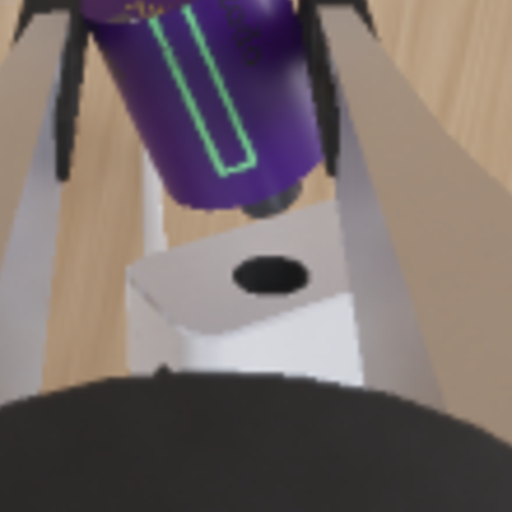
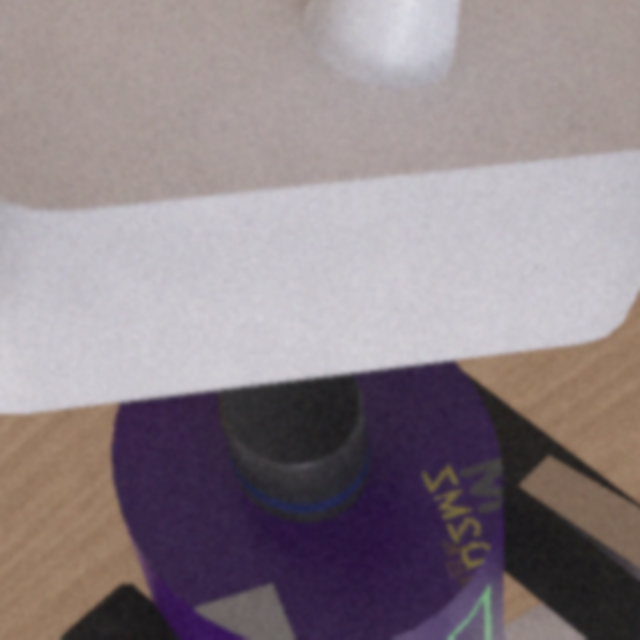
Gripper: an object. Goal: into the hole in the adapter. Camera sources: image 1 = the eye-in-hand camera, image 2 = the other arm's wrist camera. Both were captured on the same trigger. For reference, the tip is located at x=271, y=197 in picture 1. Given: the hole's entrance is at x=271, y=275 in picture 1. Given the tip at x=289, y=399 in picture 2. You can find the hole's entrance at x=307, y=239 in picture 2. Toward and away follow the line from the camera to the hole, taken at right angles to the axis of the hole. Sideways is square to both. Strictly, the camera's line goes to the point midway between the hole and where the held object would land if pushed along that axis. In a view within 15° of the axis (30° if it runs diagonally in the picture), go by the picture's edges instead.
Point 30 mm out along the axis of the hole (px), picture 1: x=270, y=67
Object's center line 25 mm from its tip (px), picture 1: x=201, y=38
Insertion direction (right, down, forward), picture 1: [0.02, 0.93, 0.36]
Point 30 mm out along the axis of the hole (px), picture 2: x=206, y=534
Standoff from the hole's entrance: 1.27 cm
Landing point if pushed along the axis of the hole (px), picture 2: x=338, y=262
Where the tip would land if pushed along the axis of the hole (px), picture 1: x=271, y=283
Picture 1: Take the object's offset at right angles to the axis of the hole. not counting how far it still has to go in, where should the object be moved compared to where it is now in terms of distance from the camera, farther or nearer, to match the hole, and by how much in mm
farther, 2.1 mm
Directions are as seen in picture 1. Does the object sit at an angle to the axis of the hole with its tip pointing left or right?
Right
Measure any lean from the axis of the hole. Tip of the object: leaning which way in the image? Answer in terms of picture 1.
Right
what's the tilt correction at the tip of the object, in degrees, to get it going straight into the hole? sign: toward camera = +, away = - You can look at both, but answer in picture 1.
+7.0°
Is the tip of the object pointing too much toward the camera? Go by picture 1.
No
